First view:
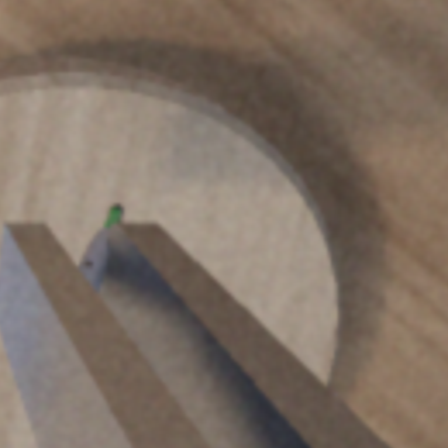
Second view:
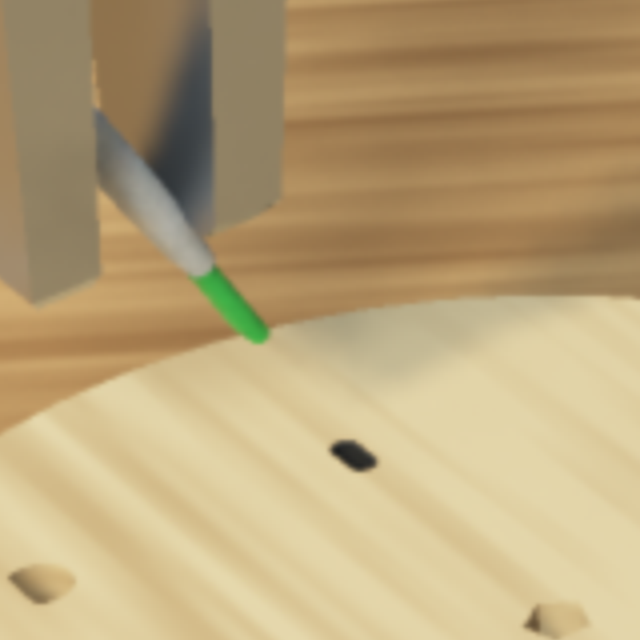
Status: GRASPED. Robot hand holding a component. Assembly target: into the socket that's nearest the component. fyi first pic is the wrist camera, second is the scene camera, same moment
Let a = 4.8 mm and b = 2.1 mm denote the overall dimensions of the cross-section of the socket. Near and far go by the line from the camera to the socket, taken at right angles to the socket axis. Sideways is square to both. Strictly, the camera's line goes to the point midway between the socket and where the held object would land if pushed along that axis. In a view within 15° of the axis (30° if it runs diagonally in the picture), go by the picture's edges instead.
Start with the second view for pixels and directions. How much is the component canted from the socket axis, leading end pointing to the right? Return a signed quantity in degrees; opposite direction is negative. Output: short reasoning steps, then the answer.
Leading end at x=251, y=329
20 mm back along its center line: x=126, y=181
If it were straight, that would be at x=222, y=109
The difference has a component of 103.1 px to the left
At about 13.08 px/mm, that's 103.1 / 13.08 = 7.9 mm
Its rear end leans asin(7.9 / 20) = 23° that way, so its leading end points to the right
So: 23
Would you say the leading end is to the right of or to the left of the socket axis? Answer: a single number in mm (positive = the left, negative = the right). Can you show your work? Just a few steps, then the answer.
Leading end at x=251, y=329, socket at x=353, y=455
Gap along the axis ≈ 12.1 mm
Pushed straight in, it lands at x=268, y=455
Its miss has a component of 84.9 px to the left
Scale that way ≈ 12.32 px/mm
Offset = 84.9 / 12.32 = 6.9 mm
So: 6.9
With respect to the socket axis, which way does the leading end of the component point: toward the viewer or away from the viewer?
away
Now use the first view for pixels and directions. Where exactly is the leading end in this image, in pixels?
x=114, y=220
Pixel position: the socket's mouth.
x=114, y=217
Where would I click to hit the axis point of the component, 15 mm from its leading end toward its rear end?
x=97, y=257
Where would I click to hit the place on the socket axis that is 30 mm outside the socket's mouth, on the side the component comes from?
x=186, y=298
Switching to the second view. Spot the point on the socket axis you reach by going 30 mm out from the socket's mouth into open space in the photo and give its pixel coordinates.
x=315, y=132
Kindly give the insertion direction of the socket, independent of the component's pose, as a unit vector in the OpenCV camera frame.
[0.02, 0.80, 0.60]
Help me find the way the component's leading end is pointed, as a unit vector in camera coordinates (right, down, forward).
[0.36, 0.50, 0.79]
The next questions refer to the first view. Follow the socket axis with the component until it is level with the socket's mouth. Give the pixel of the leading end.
x=89, y=192
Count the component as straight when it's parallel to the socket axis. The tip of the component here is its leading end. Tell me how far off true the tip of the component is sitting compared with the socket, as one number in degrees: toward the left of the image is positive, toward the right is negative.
-21°
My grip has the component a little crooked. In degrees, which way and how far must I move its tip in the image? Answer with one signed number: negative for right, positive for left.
21°
